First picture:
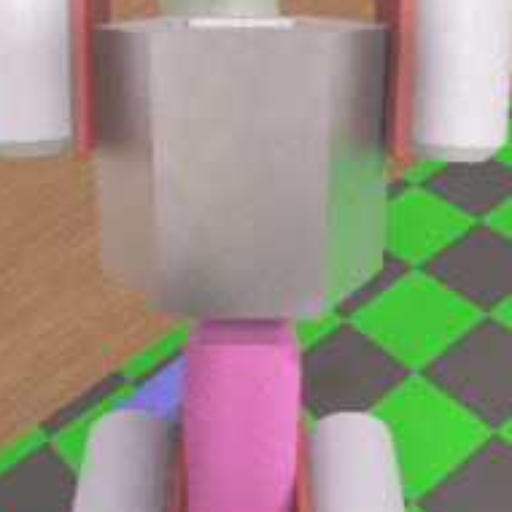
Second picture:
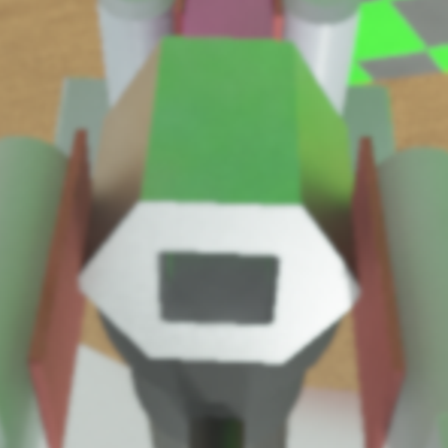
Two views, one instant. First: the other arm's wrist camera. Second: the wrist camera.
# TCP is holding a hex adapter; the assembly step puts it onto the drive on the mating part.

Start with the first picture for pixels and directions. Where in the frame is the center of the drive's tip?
[241, 329]
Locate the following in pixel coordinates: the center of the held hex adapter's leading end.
[241, 270]
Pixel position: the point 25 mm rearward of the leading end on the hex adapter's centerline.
[241, 42]
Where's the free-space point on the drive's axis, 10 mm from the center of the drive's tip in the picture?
[242, 242]
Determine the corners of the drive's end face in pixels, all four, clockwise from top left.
[196, 311], [286, 312], [291, 349], [191, 348]
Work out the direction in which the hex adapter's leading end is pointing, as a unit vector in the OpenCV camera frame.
[0.00, 0.89, 0.45]
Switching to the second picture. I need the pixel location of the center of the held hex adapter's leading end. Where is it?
[225, 121]
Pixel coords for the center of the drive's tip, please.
[226, 104]
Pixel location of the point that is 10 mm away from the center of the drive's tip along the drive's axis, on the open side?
[225, 155]
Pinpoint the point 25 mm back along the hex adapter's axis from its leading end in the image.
[218, 275]
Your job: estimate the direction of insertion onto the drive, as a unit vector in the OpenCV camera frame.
[0.03, -0.61, 0.79]
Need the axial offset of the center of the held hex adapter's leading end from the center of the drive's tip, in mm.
6.1 mm
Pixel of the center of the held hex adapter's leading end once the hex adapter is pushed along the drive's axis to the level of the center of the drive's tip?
[226, 91]
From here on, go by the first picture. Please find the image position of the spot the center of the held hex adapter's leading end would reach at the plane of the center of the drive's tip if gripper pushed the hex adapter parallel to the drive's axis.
[240, 321]
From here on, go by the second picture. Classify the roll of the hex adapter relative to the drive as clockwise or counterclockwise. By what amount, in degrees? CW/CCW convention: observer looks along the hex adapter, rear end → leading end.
0 degrees
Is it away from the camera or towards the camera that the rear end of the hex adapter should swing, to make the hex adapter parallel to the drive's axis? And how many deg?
towards, 1 degree
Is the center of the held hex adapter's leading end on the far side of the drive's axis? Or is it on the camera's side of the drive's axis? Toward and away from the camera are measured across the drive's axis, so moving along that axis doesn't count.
camera's side
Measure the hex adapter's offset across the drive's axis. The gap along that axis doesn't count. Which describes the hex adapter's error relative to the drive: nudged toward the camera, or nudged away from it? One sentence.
It's nudged toward the camera.
